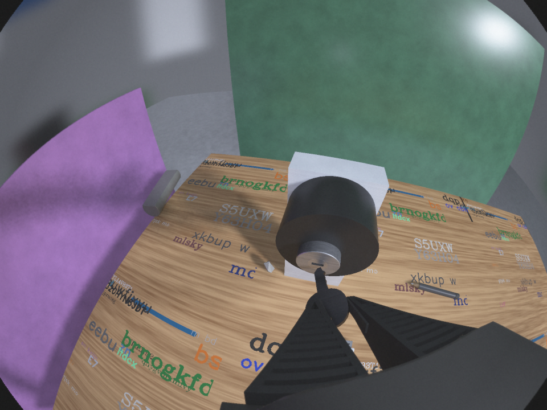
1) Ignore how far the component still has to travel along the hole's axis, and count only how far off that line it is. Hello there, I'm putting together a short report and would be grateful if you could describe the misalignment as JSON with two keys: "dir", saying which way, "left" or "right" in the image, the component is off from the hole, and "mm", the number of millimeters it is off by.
{"dir": "right", "mm": 2}
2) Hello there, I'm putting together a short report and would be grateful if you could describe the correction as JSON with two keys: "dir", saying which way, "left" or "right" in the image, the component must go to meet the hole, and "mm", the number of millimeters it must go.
{"dir": "left", "mm": 2}
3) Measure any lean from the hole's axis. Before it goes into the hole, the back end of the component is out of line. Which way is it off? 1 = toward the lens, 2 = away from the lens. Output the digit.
1
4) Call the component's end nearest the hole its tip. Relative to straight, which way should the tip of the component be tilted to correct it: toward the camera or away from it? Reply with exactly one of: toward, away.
toward
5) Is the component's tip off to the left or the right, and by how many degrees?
The left, 17°
